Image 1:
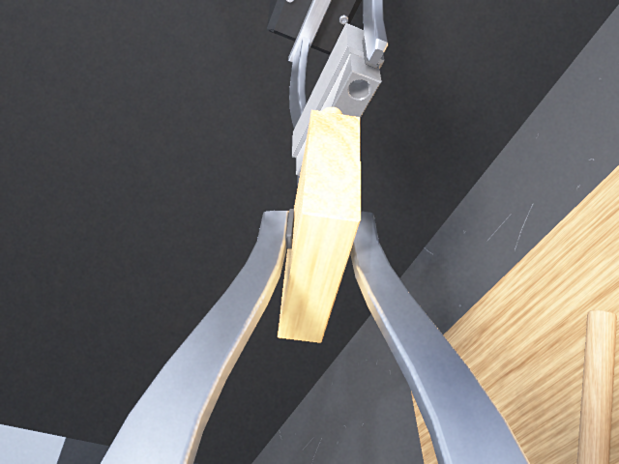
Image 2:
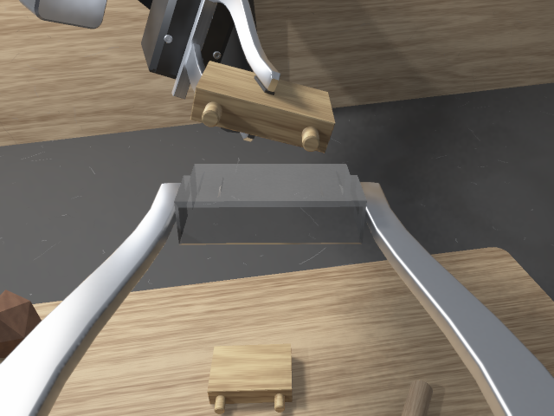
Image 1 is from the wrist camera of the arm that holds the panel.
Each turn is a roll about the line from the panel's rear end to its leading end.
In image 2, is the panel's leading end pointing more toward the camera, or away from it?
Toward
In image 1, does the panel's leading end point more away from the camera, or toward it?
Away
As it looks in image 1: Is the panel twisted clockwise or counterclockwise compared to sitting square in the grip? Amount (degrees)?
8.5° clockwise
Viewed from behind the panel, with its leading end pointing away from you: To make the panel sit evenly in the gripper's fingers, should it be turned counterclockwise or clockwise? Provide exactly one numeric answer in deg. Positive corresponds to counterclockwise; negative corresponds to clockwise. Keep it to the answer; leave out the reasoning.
8.5
